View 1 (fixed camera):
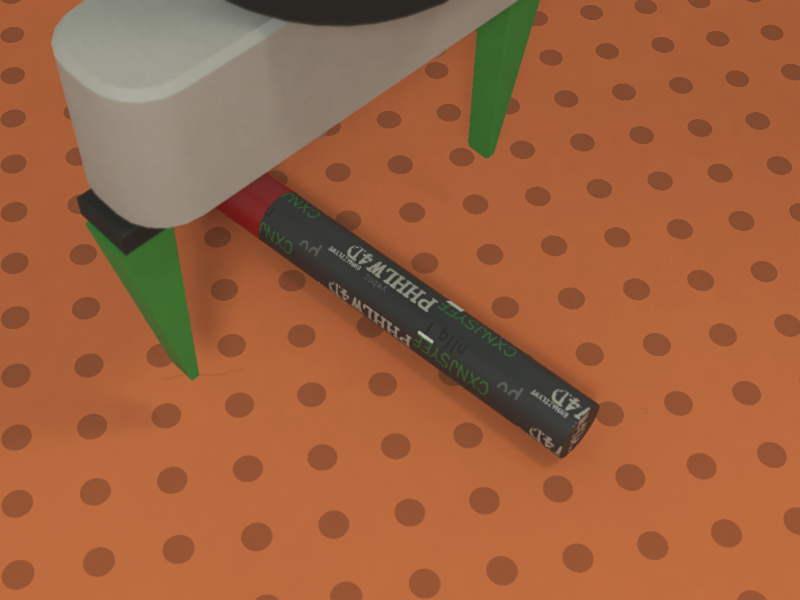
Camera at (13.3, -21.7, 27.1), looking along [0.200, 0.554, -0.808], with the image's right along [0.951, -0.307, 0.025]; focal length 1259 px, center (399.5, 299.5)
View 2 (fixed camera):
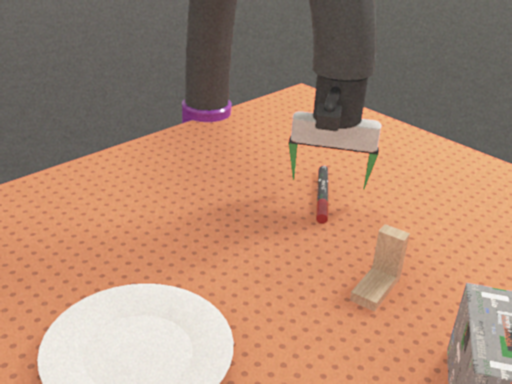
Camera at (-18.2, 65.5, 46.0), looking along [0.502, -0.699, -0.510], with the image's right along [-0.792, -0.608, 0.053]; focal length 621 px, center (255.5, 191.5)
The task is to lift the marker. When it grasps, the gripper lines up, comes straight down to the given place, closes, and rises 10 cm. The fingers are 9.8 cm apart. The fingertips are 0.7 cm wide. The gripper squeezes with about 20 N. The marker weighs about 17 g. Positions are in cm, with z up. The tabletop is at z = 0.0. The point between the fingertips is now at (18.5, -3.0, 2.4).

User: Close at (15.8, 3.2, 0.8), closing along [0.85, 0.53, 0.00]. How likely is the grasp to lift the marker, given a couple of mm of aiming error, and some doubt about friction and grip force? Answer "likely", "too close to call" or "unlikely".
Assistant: likely
